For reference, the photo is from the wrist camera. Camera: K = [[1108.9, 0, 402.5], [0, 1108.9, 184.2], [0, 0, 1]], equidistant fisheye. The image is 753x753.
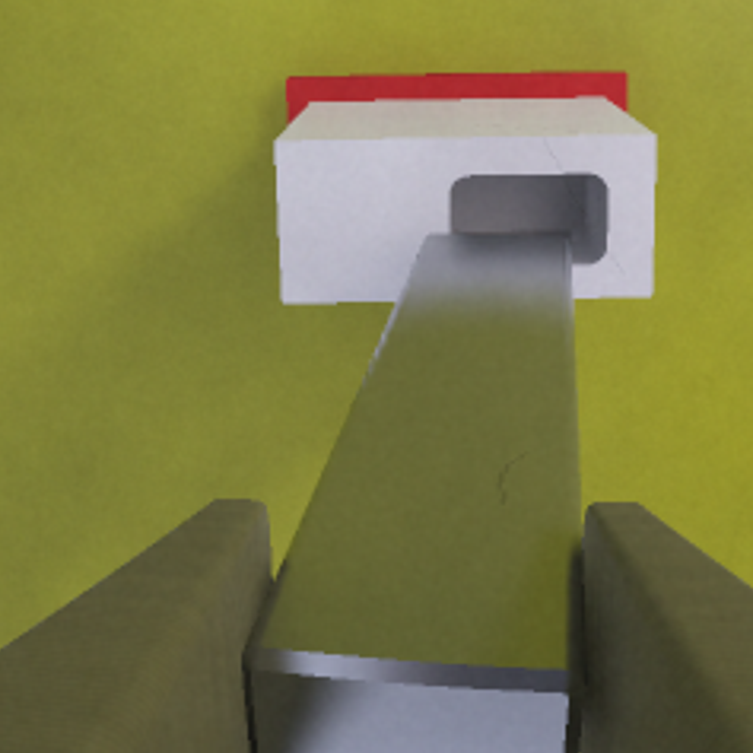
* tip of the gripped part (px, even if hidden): x=496, y=271
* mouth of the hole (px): x=529, y=220
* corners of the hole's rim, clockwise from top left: x=449, y=175, x=608, y=173, x=606, y=264, x=450, y=267
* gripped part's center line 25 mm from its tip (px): x=485, y=331
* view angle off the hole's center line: 14°
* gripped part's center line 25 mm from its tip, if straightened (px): x=508, y=325
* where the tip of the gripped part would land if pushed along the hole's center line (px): x=492, y=255
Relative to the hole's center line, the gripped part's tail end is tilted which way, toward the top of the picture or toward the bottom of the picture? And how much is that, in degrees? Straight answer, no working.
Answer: 2° down
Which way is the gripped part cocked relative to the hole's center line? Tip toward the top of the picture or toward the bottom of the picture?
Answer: up
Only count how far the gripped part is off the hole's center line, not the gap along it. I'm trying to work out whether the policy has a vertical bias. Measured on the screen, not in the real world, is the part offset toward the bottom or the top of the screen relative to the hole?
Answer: Bottom
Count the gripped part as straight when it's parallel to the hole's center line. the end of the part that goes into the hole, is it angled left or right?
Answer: right
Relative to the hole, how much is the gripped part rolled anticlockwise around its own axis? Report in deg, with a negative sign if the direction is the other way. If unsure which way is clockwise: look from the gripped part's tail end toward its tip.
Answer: -1
